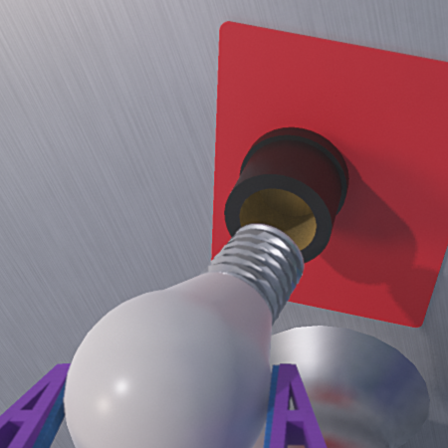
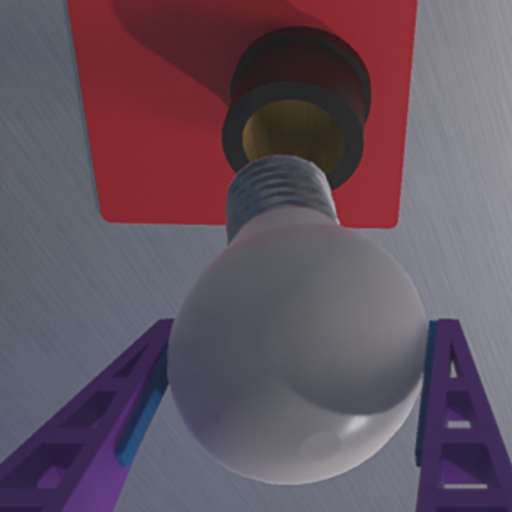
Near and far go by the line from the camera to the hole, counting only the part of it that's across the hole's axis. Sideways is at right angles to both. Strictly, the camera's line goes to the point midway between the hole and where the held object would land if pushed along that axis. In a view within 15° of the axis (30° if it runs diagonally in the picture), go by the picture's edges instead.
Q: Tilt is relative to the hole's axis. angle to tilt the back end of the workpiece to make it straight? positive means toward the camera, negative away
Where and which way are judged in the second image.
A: -5°
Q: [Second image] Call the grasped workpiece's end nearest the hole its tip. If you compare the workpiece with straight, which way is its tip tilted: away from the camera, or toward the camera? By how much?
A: Away from the camera, 5 degrees
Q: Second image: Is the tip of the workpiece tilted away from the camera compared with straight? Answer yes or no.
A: yes
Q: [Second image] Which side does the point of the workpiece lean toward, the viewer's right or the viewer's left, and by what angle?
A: The viewer's left, 10°
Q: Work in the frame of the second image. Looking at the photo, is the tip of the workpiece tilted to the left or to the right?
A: To the left.
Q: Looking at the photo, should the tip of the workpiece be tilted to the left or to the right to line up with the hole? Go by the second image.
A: To the right.
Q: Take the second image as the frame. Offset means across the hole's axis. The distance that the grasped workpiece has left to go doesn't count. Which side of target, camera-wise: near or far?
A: Far.
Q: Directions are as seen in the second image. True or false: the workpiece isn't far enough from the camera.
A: False
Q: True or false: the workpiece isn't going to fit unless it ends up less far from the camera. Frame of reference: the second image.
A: True
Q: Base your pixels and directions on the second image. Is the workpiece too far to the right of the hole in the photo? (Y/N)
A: N
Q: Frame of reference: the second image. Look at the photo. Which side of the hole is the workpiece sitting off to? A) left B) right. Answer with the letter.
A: A
